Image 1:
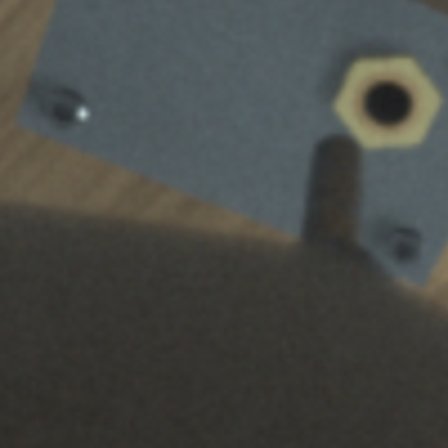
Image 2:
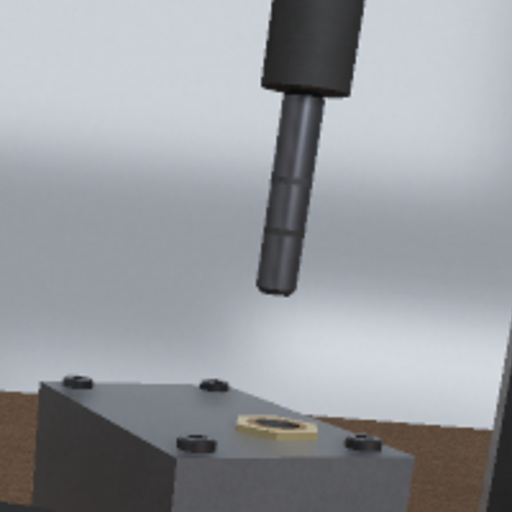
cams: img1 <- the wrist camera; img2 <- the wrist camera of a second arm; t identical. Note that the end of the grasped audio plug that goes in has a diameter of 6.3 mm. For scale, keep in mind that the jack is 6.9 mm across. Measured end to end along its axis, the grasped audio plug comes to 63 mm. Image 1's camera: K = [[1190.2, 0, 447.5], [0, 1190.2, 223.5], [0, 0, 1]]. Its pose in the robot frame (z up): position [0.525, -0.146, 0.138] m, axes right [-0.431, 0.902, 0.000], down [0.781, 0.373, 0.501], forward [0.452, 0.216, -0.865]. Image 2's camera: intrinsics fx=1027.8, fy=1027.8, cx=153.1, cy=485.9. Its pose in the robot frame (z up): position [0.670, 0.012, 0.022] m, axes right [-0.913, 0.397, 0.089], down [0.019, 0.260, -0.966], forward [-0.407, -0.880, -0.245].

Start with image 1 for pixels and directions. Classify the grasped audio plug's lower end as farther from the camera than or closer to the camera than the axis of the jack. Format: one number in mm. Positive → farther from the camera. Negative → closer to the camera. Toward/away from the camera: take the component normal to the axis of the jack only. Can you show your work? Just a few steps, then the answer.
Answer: Image 1: tip at (338, 154), jack at (387, 103)
Image 2: tip at (274, 294), jack at (277, 424)
Let g be the gap along the axis, d the offset away from image 1's camera, and s the offset to the right in image 1
s ≈ -5.1 mm
In image 1 it looks 6.5 mm out along the axis: 0.41 g + 0.91 d + 0.04 s = 6.5
In image 2 it looks 20.1 mm out along the axis: 0.98 g - 0.13 d - 0.12 s = 20.1
Solving: g = 19.7 mm, d = -1.5 mm
Answer: -1.5

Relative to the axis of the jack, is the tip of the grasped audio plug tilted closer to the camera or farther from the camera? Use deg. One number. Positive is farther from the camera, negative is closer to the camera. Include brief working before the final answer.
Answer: Tip at (338, 154)
20 mm back along its center line: (330, 242)
If it were straight, that would be at (323, 242)
The difference has a component of 1.1 px closer to the camera
At about 8.33 px/mm, that's 1.1 / 8.33 = 0.1 mm
Its tail end leans asin(0.1 / 20) = 0° that way
Answer: 0

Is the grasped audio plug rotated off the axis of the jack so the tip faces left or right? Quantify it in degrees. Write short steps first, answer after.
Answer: Tip at (338, 154)
20 mm back along its center line: (330, 242)
If it were straight, that would be at (323, 242)
The difference has a component of 7.3 px right
At about 9.8 px/mm, that's 7.3 / 9.8 = 0.7 mm
Its tail end leans asin(0.7 / 20) = 2° that way, so its tip points left
Answer: 2° left
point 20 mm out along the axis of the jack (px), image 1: (380, 174)
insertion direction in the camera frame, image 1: [0.00, -0.50, 0.87]
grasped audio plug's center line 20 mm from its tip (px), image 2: (294, 161)
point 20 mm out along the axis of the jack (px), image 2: (292, 294)
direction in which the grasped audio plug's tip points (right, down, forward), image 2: [-0.12, 0.96, 0.27]
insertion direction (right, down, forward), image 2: [-0.09, 0.97, 0.24]
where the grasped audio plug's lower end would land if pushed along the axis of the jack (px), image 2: (260, 417)
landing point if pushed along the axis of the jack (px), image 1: (350, 87)
